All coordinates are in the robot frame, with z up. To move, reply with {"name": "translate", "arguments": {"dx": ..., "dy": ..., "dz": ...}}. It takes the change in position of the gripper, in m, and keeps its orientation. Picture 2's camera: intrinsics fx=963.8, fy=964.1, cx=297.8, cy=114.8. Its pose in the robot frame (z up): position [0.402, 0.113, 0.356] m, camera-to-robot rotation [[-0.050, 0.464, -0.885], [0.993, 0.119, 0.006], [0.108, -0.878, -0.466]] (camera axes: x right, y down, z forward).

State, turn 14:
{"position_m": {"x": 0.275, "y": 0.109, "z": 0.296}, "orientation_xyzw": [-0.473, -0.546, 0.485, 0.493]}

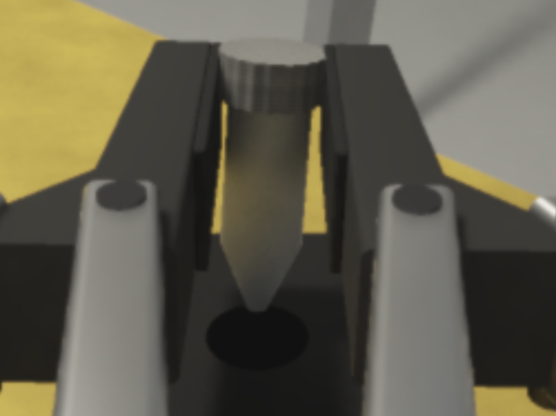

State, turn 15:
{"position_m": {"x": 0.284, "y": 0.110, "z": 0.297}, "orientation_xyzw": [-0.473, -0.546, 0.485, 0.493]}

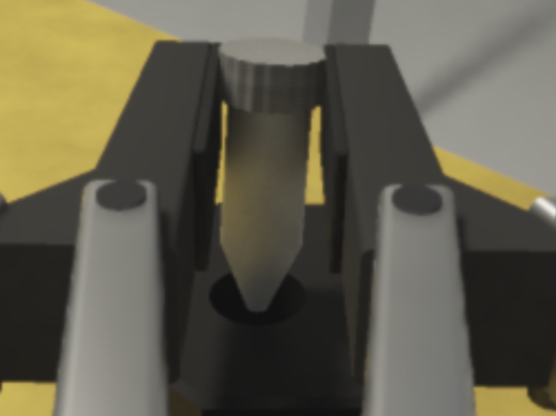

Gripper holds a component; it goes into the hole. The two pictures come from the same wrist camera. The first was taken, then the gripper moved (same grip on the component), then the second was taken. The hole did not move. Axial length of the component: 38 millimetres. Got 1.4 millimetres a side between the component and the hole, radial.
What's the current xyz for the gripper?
{"x": 0.284, "y": 0.110, "z": 0.297}
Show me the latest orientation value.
[-0.473, -0.546, 0.485, 0.493]
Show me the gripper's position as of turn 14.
{"x": 0.275, "y": 0.109, "z": 0.296}
